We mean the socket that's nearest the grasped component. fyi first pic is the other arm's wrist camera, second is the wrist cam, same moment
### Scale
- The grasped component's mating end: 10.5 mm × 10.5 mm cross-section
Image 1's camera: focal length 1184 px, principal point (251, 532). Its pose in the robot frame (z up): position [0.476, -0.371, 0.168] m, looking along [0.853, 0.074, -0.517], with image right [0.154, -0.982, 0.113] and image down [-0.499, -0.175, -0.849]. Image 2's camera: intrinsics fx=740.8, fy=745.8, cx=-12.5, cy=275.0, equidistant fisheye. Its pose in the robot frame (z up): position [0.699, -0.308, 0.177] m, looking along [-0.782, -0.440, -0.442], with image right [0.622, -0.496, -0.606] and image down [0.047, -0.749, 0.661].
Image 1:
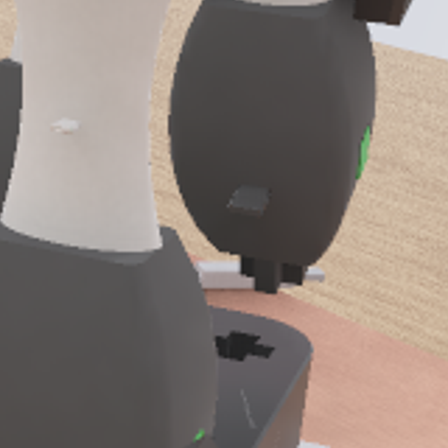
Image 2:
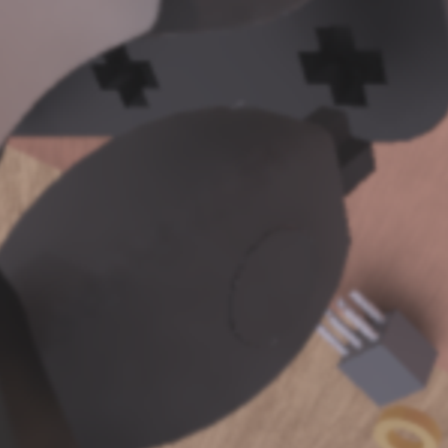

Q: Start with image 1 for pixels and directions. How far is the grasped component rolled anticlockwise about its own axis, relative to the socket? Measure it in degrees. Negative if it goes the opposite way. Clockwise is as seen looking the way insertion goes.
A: 0

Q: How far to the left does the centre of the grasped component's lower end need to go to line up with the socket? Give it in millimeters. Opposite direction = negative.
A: +5

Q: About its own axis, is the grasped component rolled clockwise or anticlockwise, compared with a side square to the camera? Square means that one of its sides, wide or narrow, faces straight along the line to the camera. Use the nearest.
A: Clockwise

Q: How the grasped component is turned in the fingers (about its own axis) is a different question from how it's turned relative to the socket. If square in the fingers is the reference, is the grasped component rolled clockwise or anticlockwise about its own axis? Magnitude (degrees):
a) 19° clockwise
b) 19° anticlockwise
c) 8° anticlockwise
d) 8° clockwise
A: d

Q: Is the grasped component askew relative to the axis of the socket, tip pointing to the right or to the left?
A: Right

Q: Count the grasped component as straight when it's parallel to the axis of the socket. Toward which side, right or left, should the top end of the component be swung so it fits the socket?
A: right

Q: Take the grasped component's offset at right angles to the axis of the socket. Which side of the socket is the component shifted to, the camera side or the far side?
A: The far side, 2 mm.

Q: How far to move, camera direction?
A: 2 mm toward the camera.

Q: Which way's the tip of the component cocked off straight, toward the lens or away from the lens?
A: Away

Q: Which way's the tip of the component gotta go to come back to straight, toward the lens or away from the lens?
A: Toward
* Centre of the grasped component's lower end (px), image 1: (273, 273)
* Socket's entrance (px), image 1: (237, 345)
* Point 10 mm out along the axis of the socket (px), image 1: (243, 288)
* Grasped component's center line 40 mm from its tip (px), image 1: (274, 40)
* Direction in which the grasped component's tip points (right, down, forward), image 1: [0.01, 0.63, 0.78]
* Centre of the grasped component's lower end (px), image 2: (343, 145)
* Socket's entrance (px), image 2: (342, 67)
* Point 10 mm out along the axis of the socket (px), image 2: (319, 106)
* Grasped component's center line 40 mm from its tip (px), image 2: (86, 339)
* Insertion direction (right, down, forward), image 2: [0.61, -0.66, 0.44]
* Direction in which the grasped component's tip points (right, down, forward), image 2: [0.82, -0.55, 0.16]
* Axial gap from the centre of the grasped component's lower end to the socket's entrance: 12 mm
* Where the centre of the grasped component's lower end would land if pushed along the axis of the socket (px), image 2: (369, 94)
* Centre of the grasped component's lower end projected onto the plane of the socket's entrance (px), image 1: (264, 344)

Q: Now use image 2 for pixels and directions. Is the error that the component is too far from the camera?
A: Yes
